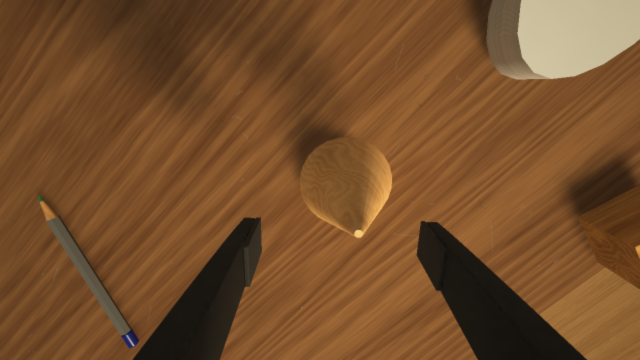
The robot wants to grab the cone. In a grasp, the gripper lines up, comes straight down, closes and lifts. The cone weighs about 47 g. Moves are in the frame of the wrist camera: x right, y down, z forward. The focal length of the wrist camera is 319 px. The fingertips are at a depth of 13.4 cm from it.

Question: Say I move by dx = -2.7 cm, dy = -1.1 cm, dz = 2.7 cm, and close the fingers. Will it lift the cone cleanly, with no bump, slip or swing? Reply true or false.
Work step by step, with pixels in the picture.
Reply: Open fingertips: (217, 202) and (348, 206)
Their height above the table: 5.3 cm
Way in: a finger hits the cone at (354, 232).
Answer: false

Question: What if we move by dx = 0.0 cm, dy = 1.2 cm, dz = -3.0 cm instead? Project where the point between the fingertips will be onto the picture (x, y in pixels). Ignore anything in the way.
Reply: (345, 290)

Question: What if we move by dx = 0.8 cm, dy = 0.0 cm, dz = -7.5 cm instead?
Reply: (410, 309)

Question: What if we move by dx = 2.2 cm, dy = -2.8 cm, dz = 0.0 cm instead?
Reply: (391, 169)

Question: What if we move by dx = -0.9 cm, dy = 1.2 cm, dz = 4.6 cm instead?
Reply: (319, 243)
